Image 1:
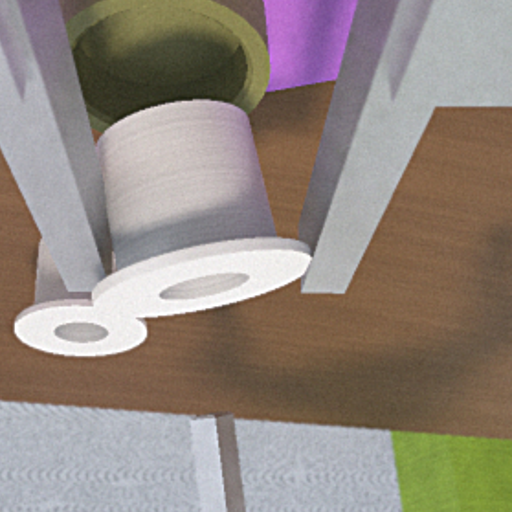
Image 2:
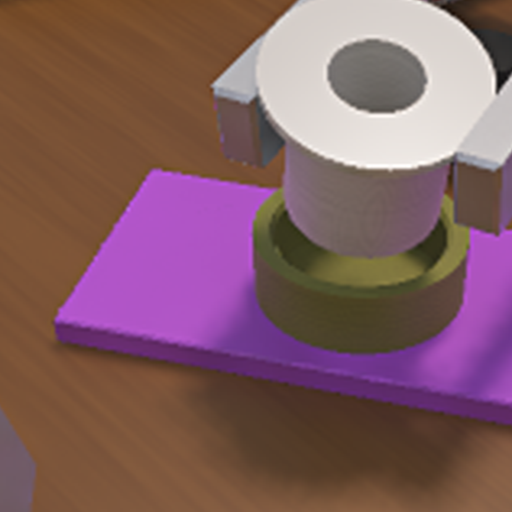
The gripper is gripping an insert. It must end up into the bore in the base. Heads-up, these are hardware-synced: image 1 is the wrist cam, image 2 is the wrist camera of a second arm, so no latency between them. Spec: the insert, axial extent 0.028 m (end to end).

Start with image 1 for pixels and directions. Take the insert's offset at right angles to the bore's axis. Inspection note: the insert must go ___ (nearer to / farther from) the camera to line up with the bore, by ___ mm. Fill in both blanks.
Nearer to, 4 mm

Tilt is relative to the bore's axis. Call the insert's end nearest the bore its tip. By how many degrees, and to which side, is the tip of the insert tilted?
10° to the left

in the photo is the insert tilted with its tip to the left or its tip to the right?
left

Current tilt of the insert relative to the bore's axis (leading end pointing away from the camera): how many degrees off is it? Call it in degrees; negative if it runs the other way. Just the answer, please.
-12

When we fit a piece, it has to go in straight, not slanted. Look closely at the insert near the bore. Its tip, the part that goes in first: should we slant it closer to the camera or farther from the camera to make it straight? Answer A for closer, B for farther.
B

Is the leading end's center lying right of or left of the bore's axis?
Right
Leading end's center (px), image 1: (172, 139)
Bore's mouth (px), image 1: (159, 77)
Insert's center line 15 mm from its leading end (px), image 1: (189, 215)
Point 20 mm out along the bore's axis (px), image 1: (159, 167)
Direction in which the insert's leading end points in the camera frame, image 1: [-0.20, -0.94, 0.27]
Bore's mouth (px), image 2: (361, 229)
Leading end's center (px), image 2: (363, 194)
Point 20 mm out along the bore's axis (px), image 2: (364, 134)
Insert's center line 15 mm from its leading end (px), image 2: (370, 135)
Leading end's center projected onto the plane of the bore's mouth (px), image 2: (361, 244)
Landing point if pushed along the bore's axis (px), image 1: (172, 92)
